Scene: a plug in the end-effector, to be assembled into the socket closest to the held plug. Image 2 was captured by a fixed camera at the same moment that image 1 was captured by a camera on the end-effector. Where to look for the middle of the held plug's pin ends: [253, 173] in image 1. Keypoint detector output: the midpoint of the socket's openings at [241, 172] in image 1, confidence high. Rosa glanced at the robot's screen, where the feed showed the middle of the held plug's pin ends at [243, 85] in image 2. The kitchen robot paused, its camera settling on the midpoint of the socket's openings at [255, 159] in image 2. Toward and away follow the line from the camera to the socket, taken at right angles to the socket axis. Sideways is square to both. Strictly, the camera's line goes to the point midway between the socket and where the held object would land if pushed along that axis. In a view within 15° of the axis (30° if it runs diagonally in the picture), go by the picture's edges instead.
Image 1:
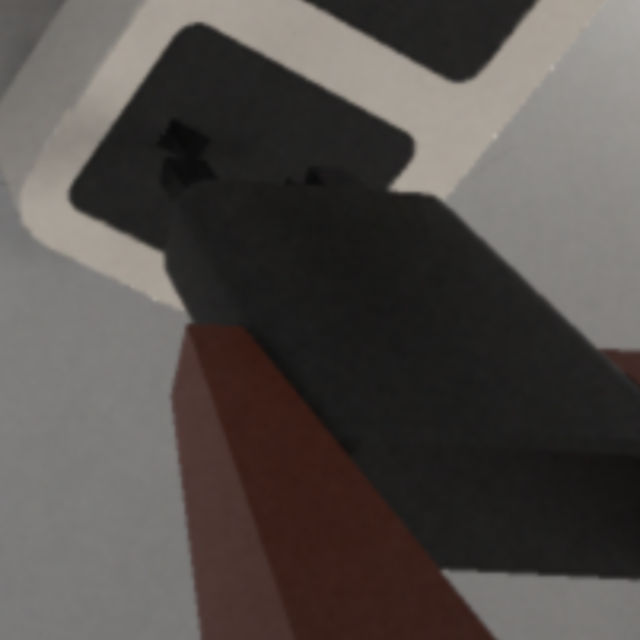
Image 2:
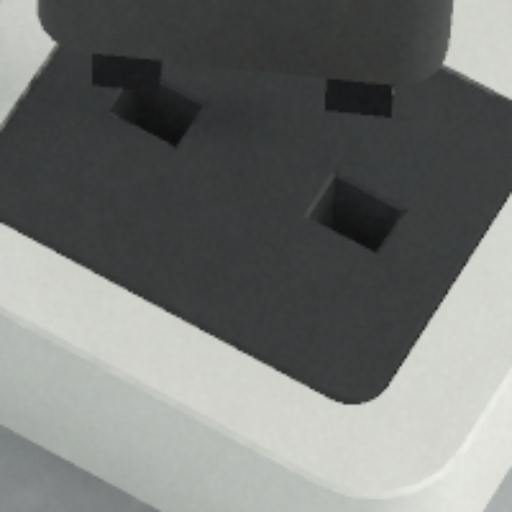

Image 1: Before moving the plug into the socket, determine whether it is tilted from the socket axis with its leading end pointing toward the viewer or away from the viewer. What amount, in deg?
0°
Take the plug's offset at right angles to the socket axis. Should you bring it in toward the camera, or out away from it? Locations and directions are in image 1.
Out away from it
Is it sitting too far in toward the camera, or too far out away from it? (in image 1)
Too far in toward the camera
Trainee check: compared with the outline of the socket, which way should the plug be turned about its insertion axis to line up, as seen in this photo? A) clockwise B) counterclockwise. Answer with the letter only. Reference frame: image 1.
A
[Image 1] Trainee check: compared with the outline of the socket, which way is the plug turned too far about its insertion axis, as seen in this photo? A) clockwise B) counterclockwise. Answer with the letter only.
B
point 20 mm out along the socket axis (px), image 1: [293, 242]
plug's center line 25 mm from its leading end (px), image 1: [327, 268]
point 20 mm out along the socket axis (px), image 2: [259, 57]
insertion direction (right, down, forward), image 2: [-0.05, 0.38, 0.92]
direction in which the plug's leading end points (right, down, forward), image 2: [-0.05, 0.38, 0.92]
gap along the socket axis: 7.3 mm
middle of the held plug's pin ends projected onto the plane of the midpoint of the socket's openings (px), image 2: [242, 122]
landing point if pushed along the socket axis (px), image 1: [235, 150]
